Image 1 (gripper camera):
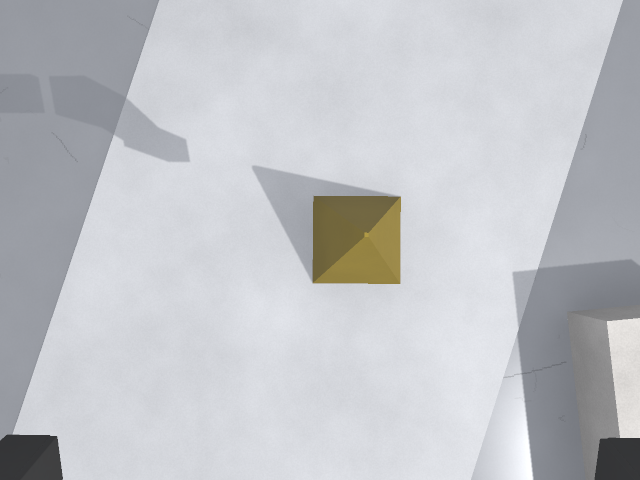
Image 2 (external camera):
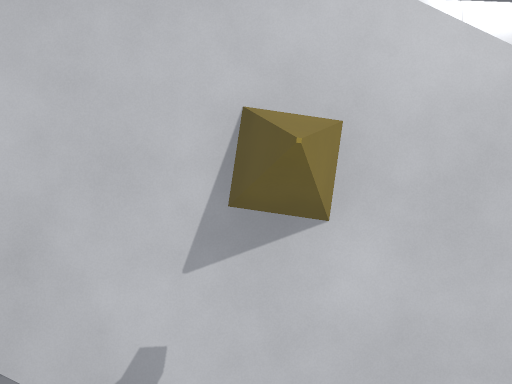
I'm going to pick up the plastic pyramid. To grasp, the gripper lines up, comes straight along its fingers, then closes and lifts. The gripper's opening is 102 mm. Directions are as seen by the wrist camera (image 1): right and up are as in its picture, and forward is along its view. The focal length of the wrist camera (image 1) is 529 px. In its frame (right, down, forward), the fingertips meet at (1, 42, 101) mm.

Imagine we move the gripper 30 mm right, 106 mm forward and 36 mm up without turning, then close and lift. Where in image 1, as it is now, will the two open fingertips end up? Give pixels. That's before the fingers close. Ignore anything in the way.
(269, 254) and (530, 254)

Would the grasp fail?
Yes
